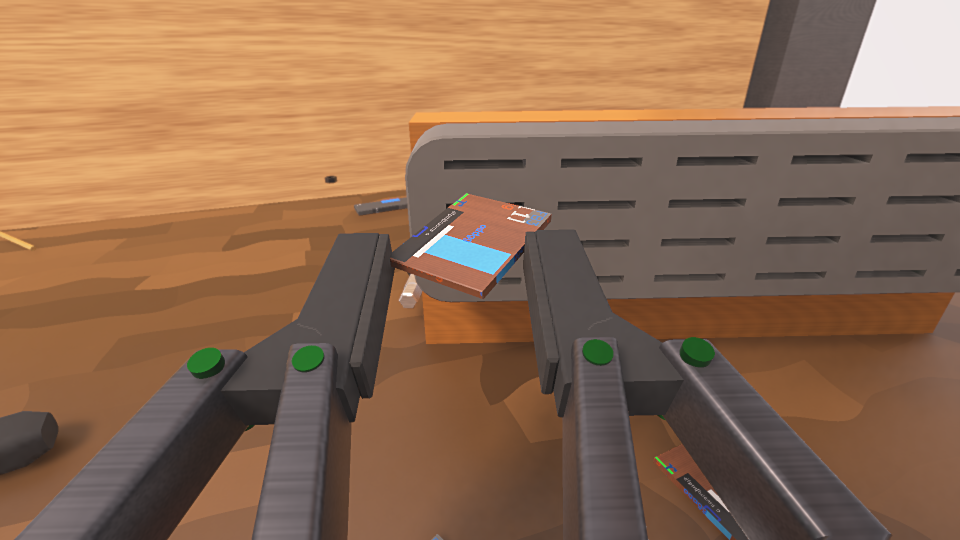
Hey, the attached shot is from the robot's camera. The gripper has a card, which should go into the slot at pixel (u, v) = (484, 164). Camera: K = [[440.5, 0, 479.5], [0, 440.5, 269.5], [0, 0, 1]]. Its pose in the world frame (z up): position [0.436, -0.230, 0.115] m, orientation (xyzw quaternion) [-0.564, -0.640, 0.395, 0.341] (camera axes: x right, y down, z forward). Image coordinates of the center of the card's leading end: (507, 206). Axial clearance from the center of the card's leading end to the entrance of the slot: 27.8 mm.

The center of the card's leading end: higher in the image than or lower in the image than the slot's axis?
lower
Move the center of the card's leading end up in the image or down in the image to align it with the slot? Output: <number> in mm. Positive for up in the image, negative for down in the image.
3.7
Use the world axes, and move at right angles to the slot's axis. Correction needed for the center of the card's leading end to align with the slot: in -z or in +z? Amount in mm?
+z, 3.8 mm
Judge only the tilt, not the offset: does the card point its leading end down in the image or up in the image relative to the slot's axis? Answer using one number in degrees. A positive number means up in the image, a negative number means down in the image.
11
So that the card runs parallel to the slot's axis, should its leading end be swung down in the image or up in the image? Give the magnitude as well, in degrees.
down, 11°
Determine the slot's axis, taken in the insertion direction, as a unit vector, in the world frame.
[-0.99, -0.16, 0.00]
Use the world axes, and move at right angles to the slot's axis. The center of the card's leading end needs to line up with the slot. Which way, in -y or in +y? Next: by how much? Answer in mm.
-y, 4.5 mm
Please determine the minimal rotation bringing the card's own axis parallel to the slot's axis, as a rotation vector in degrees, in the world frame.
[2, -11, 33]
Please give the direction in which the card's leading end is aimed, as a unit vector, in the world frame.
[-0.90, 0.40, 0.18]
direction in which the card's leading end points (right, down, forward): [0.52, -0.54, 0.66]
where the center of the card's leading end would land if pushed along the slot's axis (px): (499, 176)
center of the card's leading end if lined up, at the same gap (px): (488, 191)
